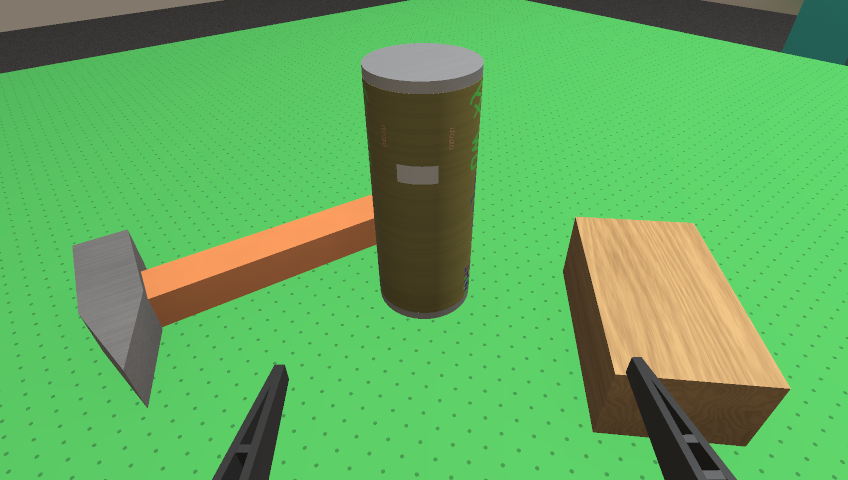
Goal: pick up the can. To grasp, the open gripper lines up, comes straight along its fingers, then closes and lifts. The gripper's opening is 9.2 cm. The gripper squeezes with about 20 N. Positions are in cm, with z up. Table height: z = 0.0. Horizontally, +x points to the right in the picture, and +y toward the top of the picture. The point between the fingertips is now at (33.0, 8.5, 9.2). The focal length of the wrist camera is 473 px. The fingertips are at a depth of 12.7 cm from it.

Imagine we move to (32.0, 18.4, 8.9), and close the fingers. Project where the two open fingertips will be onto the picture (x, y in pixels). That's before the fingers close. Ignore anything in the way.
(315, 188) and (525, 185)

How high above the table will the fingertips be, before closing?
8.9 cm

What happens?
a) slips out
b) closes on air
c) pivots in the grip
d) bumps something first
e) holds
b

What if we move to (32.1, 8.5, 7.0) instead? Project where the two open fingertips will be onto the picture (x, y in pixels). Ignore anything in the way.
(267, 418) and (576, 411)

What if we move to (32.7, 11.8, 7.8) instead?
(305, 318) and (574, 313)

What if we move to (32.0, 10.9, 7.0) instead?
(285, 353) and (557, 348)
